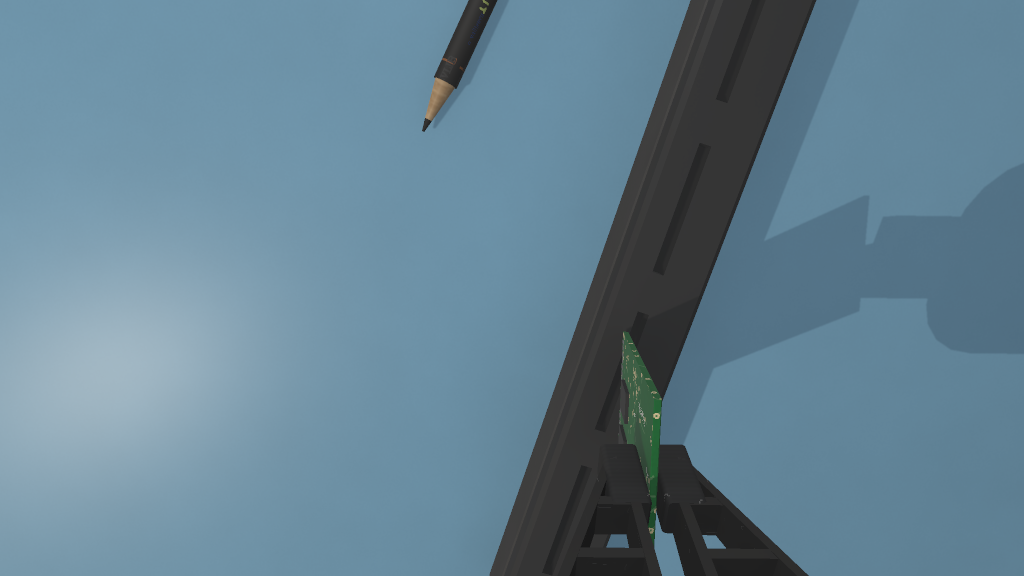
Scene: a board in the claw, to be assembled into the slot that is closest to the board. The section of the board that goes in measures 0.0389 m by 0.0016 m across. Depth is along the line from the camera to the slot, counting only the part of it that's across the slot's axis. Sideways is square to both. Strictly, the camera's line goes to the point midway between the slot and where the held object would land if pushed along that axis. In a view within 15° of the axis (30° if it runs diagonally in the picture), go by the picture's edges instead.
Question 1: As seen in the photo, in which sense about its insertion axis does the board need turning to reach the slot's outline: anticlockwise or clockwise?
clockwise
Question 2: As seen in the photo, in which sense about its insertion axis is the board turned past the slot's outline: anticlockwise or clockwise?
anticlockwise
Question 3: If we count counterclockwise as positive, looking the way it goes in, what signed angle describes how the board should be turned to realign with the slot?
-17.1°
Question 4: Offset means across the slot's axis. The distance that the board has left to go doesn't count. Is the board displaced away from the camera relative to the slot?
Yes
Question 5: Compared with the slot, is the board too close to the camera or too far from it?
Too far
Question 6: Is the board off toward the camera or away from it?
away
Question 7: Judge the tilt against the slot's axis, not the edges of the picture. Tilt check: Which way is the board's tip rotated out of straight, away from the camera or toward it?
The tip is rotated 4.4° away from the camera.
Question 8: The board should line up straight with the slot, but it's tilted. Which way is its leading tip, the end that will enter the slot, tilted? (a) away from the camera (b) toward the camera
a
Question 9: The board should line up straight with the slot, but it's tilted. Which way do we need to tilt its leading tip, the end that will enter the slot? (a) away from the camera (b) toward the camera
b
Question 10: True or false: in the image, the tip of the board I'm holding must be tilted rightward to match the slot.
False
